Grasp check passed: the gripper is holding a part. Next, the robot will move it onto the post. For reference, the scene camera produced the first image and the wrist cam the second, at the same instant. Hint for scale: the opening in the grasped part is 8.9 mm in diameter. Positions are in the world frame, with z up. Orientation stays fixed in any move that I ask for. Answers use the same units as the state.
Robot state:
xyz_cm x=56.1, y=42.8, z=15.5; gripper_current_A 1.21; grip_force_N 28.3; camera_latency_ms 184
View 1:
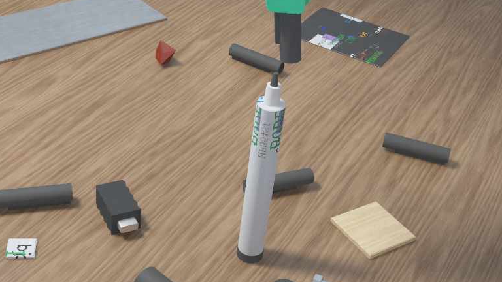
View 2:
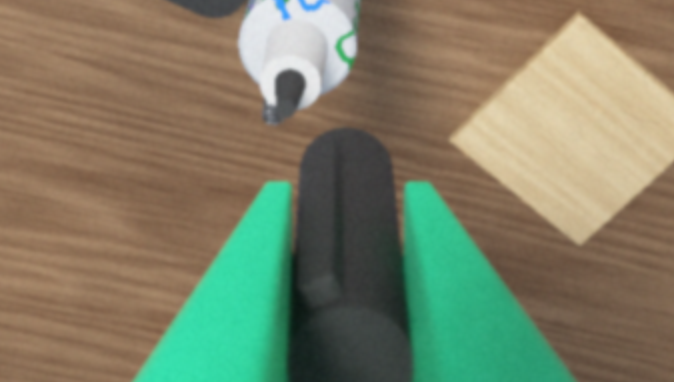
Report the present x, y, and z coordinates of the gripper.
x=56.1, y=42.8, z=15.5
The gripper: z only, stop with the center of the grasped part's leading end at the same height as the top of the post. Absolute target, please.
x=56.1, y=42.8, z=15.0
